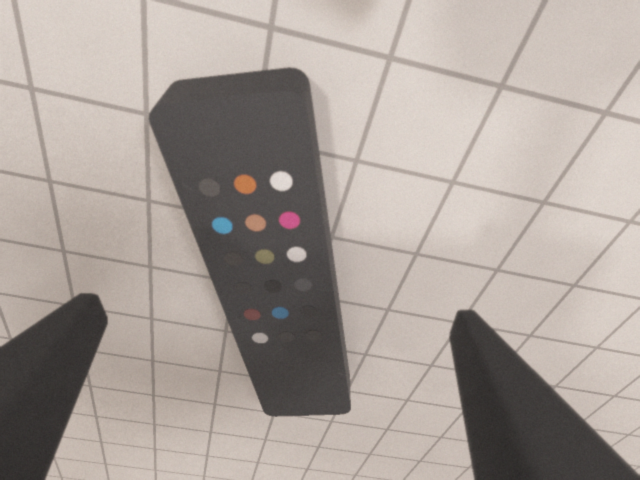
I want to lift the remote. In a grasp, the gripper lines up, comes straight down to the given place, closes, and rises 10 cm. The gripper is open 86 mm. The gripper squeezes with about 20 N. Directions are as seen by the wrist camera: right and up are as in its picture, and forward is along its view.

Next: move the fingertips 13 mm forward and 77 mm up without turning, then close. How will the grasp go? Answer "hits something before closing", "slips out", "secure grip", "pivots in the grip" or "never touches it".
never touches it
